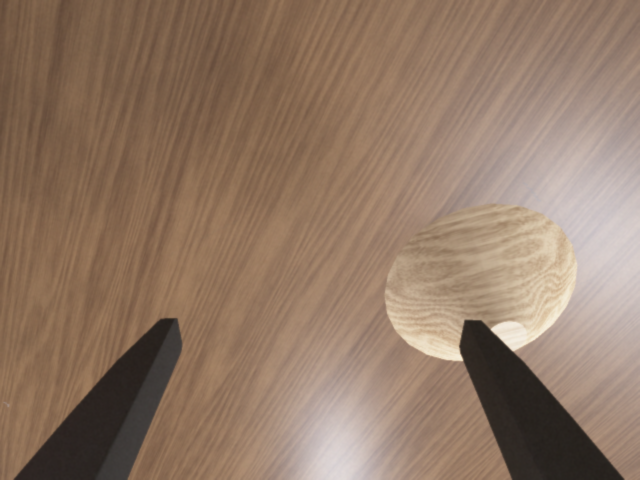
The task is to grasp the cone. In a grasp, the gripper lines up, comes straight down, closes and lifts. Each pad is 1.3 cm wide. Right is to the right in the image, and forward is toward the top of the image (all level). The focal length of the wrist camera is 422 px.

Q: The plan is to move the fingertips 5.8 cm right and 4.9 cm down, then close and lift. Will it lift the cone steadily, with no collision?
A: No.
